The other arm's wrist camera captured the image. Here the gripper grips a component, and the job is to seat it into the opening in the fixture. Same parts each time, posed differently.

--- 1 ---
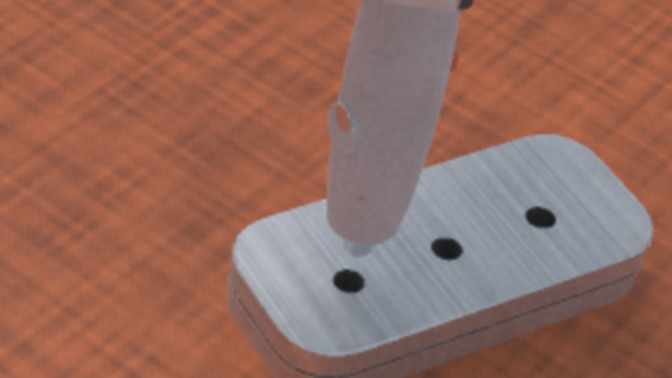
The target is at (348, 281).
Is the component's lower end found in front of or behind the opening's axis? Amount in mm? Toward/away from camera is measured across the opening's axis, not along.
0 mm

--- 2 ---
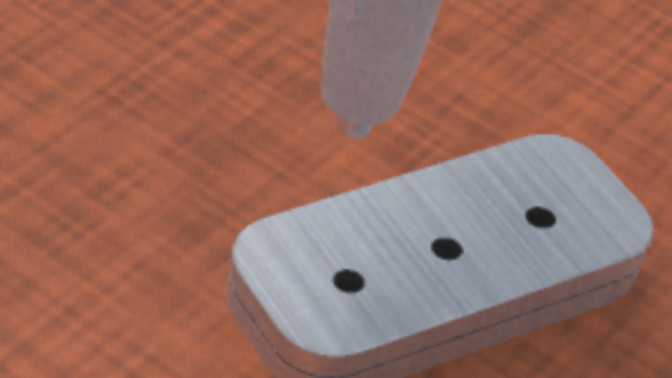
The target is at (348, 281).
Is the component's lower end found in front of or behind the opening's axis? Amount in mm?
0 mm

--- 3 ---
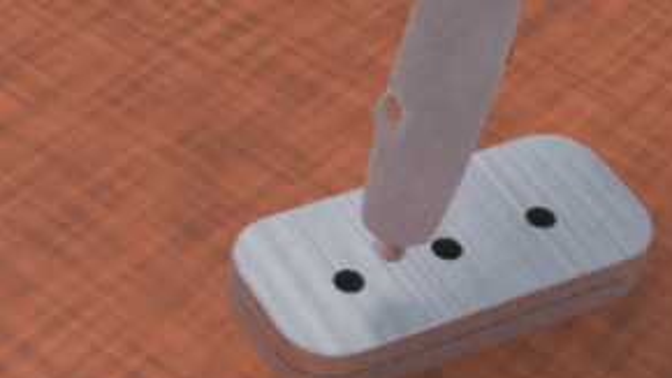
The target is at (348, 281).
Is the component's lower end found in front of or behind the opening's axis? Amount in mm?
in front, 4 mm

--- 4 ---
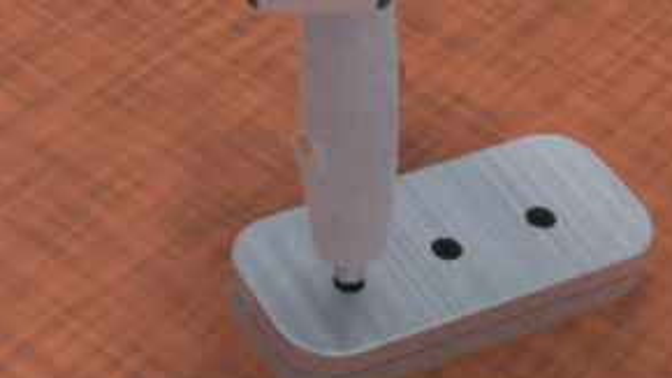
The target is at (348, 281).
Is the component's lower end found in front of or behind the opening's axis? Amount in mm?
0 mm

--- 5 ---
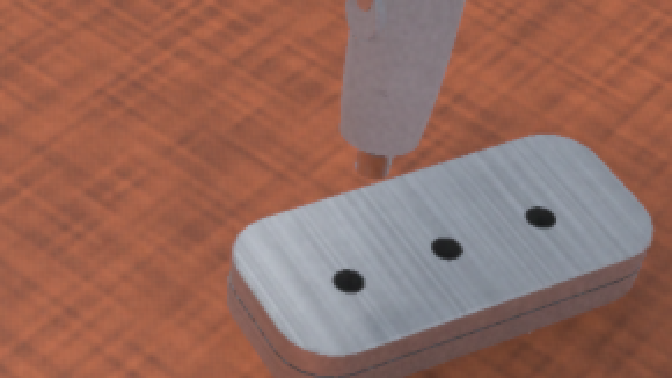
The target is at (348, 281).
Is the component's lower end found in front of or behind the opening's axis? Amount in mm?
in front, 4 mm

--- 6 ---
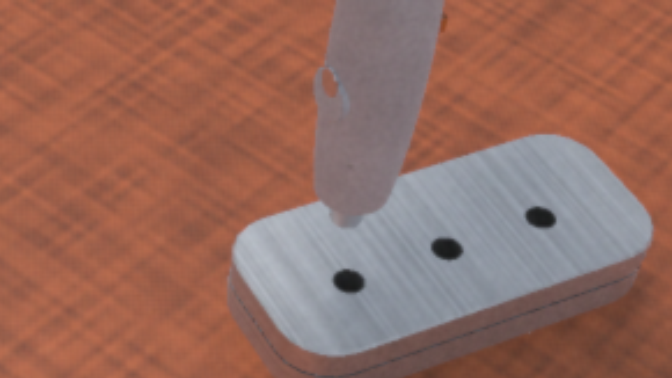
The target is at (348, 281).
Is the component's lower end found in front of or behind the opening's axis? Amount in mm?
in front, 1 mm

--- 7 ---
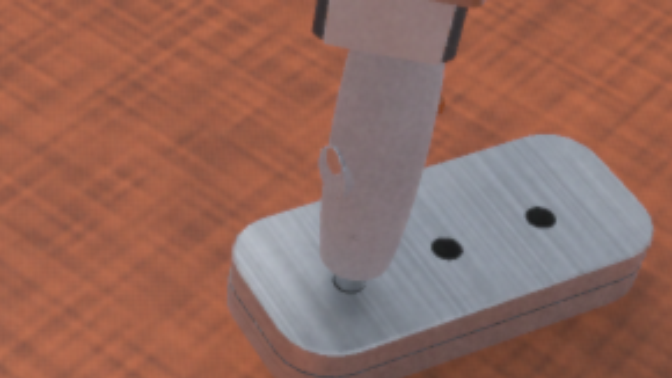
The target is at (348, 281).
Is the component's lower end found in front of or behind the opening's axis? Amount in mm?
0 mm
